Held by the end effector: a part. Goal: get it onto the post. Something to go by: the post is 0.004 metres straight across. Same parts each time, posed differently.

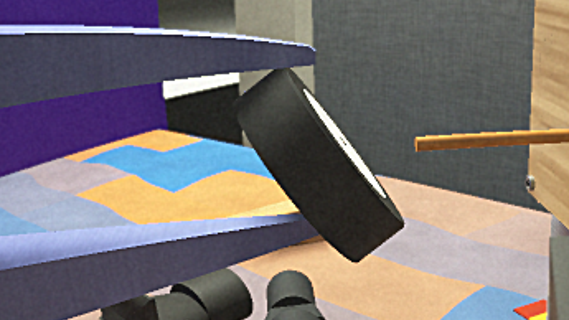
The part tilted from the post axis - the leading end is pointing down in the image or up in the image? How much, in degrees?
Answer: Up, 33°
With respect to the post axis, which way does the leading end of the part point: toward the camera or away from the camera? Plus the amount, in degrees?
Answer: Toward, 9°
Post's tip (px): (416, 144)

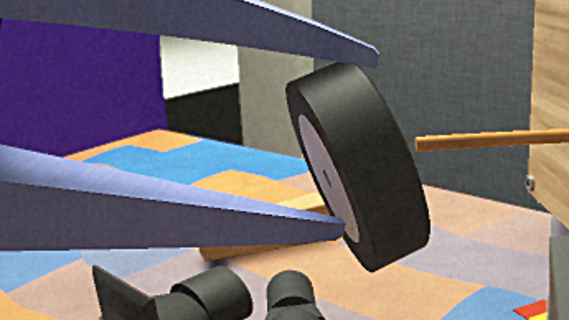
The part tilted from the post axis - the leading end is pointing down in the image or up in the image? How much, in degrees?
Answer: Up, 19°
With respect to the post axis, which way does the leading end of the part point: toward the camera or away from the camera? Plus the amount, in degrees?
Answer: Away, 7°
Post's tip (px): (416, 144)

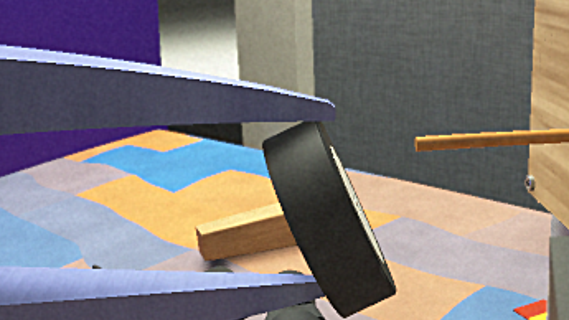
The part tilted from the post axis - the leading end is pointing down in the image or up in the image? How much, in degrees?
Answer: Up, 20°
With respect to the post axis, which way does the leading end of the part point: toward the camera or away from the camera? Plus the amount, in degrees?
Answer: Toward, 7°
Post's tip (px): (416, 144)

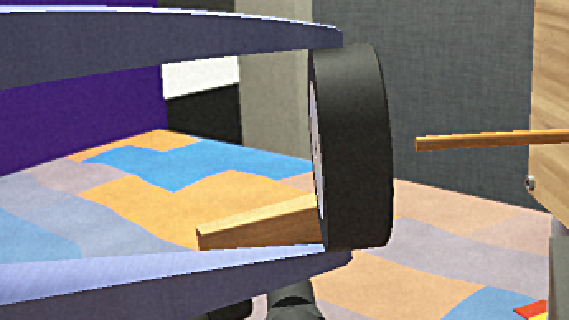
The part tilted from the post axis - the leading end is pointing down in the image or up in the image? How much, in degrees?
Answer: Up, 1°
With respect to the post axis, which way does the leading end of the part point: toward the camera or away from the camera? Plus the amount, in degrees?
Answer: Away, 1°
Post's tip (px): (416, 144)

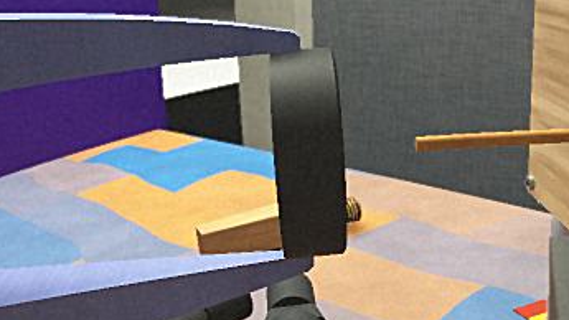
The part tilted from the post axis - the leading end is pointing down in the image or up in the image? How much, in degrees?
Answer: 0°
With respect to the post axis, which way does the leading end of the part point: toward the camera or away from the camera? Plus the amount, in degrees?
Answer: 0°
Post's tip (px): (416, 144)
